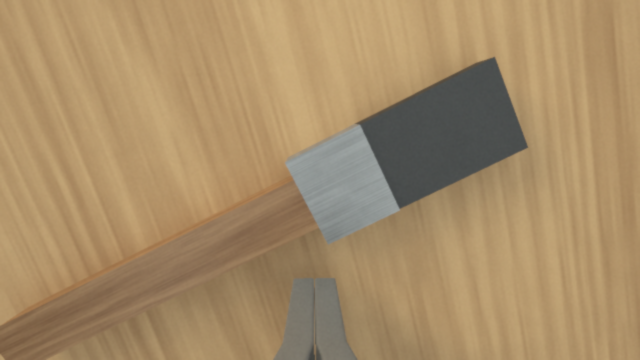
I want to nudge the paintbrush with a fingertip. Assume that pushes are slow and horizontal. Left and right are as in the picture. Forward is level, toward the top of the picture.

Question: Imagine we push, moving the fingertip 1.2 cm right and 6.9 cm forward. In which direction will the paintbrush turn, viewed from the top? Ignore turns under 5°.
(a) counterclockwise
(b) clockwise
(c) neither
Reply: a
